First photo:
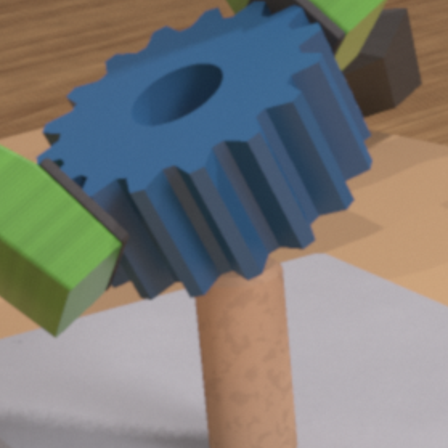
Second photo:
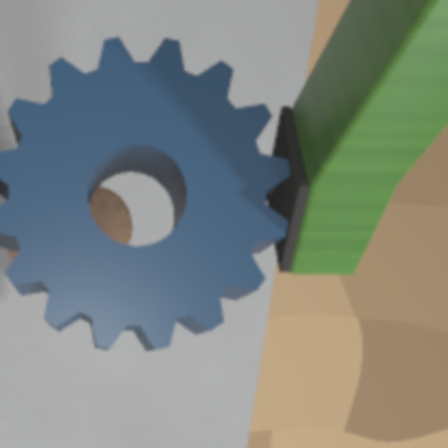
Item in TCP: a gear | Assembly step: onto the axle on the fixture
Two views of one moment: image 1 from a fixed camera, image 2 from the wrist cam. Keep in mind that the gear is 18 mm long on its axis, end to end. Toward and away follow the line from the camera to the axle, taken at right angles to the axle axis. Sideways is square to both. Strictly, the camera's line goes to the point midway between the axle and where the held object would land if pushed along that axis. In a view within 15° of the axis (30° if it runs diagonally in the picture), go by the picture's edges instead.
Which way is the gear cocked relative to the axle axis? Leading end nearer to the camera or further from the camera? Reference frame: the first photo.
Further
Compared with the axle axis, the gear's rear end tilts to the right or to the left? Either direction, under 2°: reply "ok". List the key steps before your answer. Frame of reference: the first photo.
Leading end at (231, 196)
10 mm back along its center line: (201, 140)
If it were straight, that would be at (225, 126)
The difference has a component of 24.9 px to the left
At about 7.37 px/mm, that's 24.9 / 7.37 = 3.4 mm
Its rear end leans asin(3.4 / 10) = 20° that way, so its leading end points to the right
So: Left
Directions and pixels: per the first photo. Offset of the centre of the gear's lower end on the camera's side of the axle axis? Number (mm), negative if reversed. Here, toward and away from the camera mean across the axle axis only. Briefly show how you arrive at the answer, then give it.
The first photo: leading end at (231, 196), axle at (237, 265)
The second photo: leading end at (130, 217), axle at (101, 224)
Let g be the gap along the axis, d the offset away from the first photo's camera, and s the offset to the right in the first photo
s ≈ 0.1 mm
In the first photo it looks 9.5 mm out along the axis: 0.95 g + 0.32 d = 9.5
In the second photo it looks 4.6 mm out along the axis: 0.46 g + 0.74 d + 0.48 s = 4.6
Solving: g = 10.0 mm, d = -0.1 mm
So: +0.1
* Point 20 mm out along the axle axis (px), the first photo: (224, 126)
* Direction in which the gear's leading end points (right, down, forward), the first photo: [0.41, 0.76, 0.50]
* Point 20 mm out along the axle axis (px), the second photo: (162, 205)
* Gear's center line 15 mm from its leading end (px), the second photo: (136, 199)
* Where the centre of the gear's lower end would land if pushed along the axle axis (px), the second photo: (101, 225)
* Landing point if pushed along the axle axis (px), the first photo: (238, 265)
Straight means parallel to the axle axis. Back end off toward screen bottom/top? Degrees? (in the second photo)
Toward screen top, 8°
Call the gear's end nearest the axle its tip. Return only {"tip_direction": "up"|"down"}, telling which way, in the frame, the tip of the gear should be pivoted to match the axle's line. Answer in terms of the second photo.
{"tip_direction": "up"}
